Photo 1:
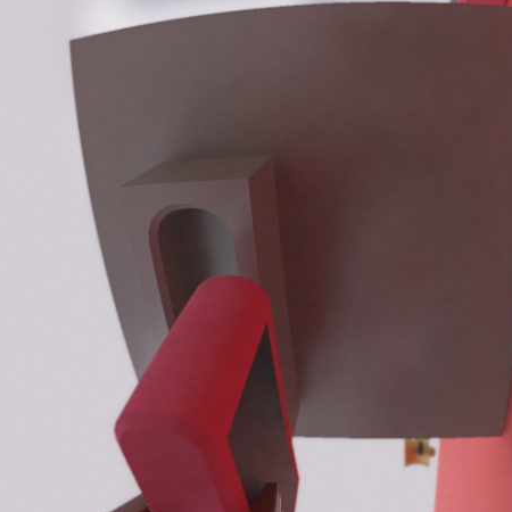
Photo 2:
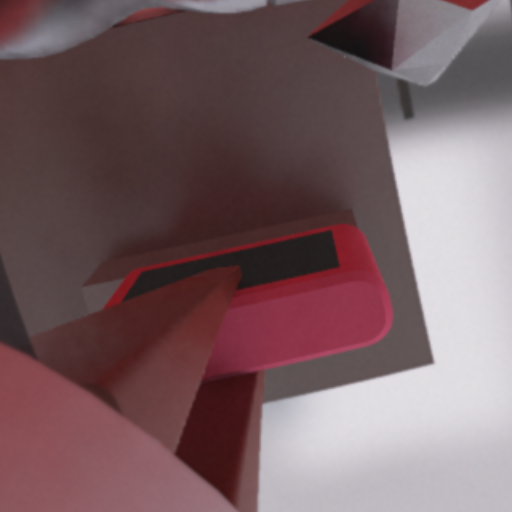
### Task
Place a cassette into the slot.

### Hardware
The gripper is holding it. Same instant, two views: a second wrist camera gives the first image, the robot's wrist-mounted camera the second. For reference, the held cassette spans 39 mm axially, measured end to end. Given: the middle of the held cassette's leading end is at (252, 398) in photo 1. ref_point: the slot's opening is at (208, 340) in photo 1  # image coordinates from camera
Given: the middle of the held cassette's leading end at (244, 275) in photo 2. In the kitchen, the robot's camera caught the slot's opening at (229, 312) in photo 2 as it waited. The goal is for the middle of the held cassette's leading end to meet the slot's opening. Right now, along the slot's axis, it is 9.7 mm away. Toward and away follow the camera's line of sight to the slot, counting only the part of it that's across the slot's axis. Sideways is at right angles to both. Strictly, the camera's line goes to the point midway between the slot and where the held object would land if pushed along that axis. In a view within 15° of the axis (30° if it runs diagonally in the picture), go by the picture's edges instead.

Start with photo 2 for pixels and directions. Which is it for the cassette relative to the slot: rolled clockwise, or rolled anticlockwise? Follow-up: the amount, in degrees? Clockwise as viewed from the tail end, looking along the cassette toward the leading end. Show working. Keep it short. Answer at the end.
Across its leading end, its midline runs from (132, 299) to (362, 248)
Matched to the slot, that would run from (132, 299) to (362, 249)
So it's rolled about 0°
Answer: 0°
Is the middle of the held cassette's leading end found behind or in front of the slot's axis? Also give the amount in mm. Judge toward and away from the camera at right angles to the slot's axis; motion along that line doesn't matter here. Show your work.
Photo 2: leading end at (244, 275), slot at (229, 312)
Photo 1: leading end at (252, 398), slot at (208, 340)
Let g be the gap along the axis, d the offset away from photo 2's camera, and s the offset to the right in photo 2
s ≈ 1.6 mm
In photo 2 it looks -9.0 mm out along the axis: 0.38 g + 0.92 d - 0.01 s = -9.0
In photo 1 it looks 5.9 mm out along the axis: 0.63 g + 0.1 d + 0.77 s = 5.9
Solving: g = 9.6 mm, d = -13.7 mm
Answer: 13.7 mm in front
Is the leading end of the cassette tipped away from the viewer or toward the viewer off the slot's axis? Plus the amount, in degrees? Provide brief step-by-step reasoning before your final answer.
If it were straight, the cassette would be seen about 19° from end-on
It's seen about 18° from end-on
Its tail end leans 19 - 18 = 1° toward the viewer, so its leading end points away from the viewer
Answer: 1° away
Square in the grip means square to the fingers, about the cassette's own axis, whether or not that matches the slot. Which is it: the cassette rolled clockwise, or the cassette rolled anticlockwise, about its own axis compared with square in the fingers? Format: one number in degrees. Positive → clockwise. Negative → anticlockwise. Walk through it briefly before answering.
Across its leading end, its midline runs from (132, 299) to (362, 248)
Square in the fingers, that would run from (132, 299) to (362, 248)
So it's rolled about 0°
Answer: 0
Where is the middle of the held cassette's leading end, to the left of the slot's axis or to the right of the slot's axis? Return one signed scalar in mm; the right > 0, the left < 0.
1.6
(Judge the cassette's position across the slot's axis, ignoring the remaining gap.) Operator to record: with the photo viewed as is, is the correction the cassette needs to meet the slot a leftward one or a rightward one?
Leftward
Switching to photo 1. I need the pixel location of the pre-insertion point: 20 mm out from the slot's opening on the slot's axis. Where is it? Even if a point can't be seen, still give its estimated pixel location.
(177, 398)
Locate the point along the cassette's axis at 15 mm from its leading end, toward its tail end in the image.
(237, 449)
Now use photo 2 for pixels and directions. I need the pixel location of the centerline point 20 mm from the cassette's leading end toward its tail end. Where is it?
(238, 305)
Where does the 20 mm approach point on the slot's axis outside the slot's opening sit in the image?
(222, 346)
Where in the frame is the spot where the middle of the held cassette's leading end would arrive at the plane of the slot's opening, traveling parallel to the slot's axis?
(247, 262)
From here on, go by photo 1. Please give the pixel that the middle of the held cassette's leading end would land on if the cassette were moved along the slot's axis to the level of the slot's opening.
(262, 370)
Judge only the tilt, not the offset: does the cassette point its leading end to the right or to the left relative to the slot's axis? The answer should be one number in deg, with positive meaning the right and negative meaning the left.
-2
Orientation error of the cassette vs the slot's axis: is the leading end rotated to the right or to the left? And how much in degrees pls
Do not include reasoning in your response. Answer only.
2° left
